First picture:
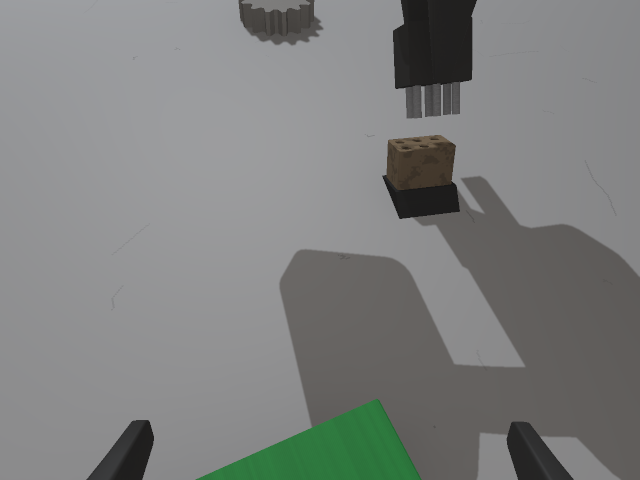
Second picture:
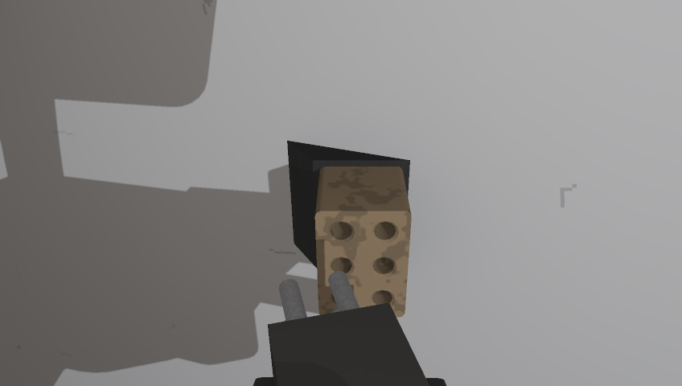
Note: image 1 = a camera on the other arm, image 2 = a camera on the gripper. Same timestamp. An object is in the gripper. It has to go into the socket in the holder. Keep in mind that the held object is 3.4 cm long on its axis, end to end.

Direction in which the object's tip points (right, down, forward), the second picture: [-0.24, -0.47, 0.85]

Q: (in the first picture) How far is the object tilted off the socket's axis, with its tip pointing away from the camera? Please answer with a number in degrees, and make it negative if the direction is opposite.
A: -13

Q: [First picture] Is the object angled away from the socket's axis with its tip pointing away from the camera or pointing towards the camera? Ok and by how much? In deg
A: Towards, 13 deg
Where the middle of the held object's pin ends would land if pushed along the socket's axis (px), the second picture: (319,270)
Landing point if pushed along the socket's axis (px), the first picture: (429,148)
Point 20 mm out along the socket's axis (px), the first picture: (424,95)
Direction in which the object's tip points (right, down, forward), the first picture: [0.09, 0.95, 0.30]
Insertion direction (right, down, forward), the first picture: [0.04, 0.85, 0.53]
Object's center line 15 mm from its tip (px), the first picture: (432,76)
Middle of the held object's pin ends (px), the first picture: (432,116)

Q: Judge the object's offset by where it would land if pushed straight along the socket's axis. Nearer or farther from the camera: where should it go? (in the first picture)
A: farther
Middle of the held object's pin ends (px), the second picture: (315,320)
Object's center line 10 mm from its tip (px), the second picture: (328,365)
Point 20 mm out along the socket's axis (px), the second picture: (365,347)
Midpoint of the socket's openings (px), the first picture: (421,142)

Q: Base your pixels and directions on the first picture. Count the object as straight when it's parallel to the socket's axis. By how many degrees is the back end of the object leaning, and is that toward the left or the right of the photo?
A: 6°, toward the left.

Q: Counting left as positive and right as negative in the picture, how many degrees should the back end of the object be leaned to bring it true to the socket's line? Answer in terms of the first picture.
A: -6°
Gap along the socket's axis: 13.4 mm
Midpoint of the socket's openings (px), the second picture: (362,267)

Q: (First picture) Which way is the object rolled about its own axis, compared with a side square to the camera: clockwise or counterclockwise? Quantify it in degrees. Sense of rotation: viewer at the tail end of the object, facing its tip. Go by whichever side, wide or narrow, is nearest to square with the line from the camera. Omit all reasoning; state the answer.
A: Counterclockwise, 23 deg

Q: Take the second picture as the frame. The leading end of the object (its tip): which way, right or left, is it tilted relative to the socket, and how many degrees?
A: Left, 15°
